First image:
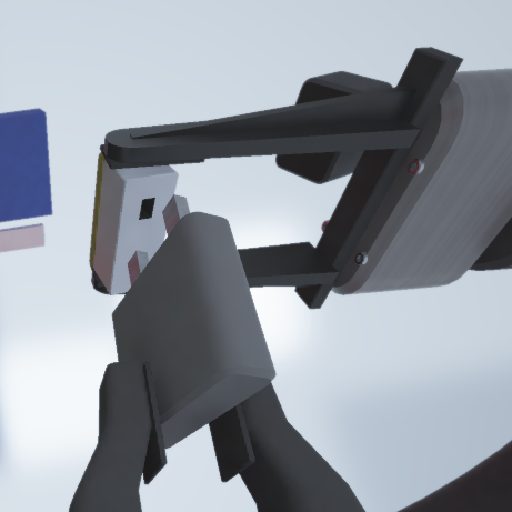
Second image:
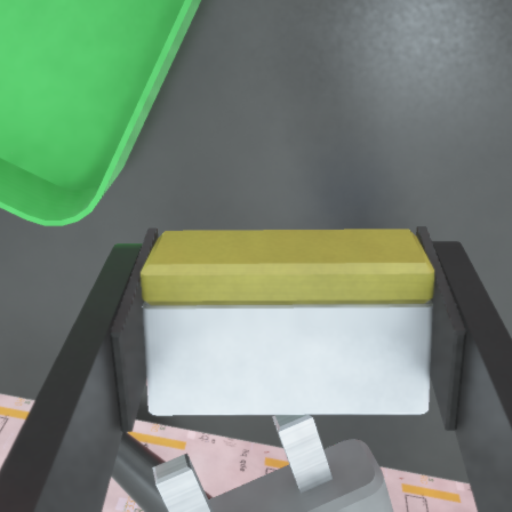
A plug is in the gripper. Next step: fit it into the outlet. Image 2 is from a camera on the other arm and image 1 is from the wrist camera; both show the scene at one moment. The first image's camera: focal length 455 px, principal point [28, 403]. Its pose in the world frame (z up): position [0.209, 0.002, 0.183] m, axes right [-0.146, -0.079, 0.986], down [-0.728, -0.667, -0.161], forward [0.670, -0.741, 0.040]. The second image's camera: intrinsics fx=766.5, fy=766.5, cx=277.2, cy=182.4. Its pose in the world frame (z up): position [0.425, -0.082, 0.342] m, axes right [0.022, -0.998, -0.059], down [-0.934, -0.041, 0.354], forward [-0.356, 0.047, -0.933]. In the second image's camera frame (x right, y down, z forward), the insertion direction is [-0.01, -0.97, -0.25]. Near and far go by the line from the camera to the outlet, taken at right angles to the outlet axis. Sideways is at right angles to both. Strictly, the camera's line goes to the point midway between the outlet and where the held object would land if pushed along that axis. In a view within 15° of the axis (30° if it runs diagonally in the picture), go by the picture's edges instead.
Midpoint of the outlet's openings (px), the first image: [141, 239]
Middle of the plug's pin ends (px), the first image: [154, 232]
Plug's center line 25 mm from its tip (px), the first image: [167, 295]
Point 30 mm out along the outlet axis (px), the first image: [182, 289]
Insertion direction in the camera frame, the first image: [-0.26, -0.73, 0.63]
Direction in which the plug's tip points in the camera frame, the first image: [-0.03, -0.90, 0.45]
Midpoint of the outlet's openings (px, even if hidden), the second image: [288, 385]
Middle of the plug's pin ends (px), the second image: [232, 440]
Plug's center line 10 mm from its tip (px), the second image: [248, 480]
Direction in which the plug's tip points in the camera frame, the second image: [-0.26, -0.85, -0.45]
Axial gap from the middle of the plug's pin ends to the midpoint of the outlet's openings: 0.012 m
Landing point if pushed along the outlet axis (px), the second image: [230, 377]
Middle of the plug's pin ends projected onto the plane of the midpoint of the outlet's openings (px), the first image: [138, 214]

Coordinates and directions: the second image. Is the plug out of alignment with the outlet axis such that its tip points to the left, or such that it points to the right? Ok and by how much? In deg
14.7 deg left

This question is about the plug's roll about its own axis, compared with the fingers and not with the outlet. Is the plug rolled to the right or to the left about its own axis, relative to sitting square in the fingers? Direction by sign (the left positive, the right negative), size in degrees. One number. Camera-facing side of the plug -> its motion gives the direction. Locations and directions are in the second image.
-15.6

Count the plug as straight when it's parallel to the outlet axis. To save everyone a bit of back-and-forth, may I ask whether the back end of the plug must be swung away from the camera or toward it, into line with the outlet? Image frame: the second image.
Toward

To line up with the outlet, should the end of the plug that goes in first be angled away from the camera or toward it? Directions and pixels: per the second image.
away

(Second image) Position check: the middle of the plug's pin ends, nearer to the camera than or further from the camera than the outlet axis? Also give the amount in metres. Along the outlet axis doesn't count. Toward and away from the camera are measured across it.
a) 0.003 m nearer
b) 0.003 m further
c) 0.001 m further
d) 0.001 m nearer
b

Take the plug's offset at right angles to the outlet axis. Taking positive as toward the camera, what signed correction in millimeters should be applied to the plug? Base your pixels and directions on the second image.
+3 mm

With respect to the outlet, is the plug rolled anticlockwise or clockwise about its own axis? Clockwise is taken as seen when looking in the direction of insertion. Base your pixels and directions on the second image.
Clockwise
